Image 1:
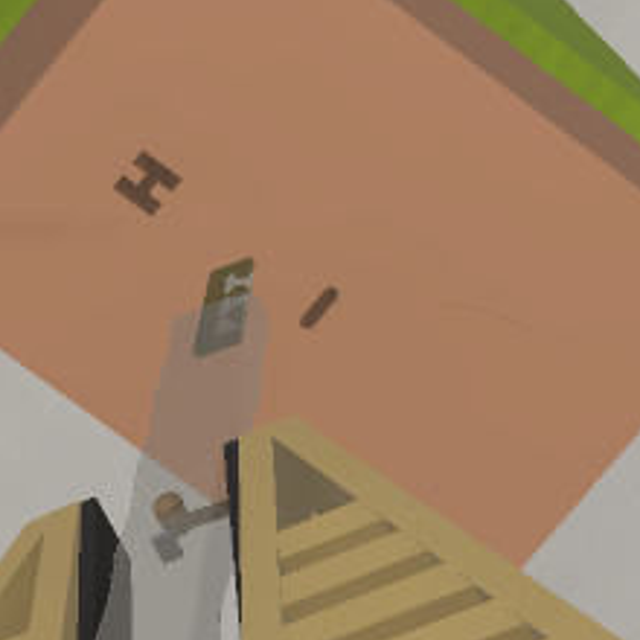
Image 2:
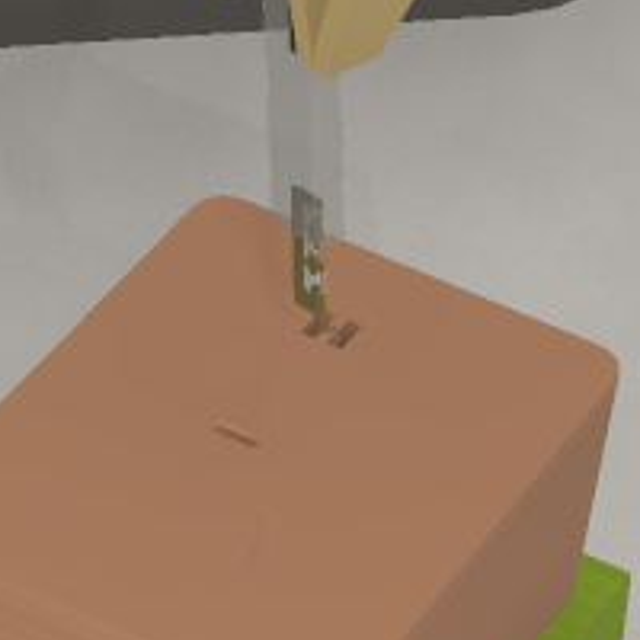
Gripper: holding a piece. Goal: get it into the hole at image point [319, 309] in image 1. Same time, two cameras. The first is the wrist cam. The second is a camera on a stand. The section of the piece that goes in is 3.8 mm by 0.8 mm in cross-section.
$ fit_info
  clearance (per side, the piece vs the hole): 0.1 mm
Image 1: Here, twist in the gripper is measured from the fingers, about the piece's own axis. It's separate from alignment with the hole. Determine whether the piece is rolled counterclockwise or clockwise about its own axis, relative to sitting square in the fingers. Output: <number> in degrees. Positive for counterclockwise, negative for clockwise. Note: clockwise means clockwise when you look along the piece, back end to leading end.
+1
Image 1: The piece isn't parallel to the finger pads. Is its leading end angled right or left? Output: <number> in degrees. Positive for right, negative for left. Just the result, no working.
+8
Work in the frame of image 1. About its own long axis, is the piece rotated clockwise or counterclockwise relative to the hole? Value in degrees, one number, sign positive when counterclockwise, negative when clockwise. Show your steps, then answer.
Across its leading end, its midline runs from (210, 276) to (254, 260)
Matched to the hole, that would run from (217, 284) to (247, 252)
So it's rolled about 25° clockwise
Final answer: -25
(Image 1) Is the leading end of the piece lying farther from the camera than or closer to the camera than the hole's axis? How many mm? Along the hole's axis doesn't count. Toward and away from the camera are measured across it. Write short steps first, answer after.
Image 1: leading end at (232, 268), hole at (319, 309)
Image 2: leading end at (309, 307), hole at (235, 434)
Let g be the gap along the axis, d the offset away from image 1's camera, and s the offset to the right in image 1
s ≈ -5.8 mm
In image 1 it looks -4.4 mm out along the axis: 0.44 g + 0.9 d + 0.04 s = -4.4
In image 2 it looks 11.2 mm out along the axis: 0.78 g - 0.29 d - 0.56 s = 11.2
Solving: g = 7.2 mm, d = -8.1 mm
Final answer: closer, 8.1 mm
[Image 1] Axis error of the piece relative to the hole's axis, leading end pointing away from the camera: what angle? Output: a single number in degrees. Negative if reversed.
-4
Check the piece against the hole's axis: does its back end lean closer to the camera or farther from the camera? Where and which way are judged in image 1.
farther
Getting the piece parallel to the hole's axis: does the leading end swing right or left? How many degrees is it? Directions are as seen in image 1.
left, 12 degrees
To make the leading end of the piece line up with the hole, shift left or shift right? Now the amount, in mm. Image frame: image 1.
right, 5.8 mm
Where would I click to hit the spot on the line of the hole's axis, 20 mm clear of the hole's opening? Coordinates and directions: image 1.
(354, 437)
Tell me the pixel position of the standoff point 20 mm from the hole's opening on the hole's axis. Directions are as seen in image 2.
(262, 241)
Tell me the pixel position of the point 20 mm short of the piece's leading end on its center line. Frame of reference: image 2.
(303, 89)
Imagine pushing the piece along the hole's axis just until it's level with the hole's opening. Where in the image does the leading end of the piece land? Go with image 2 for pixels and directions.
(299, 375)
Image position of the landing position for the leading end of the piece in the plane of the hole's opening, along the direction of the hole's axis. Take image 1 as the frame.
(225, 229)
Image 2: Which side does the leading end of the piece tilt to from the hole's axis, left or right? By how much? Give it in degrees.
right, 9 degrees
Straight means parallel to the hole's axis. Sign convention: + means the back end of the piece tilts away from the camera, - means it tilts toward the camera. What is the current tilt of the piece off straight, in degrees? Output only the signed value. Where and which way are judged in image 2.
+9
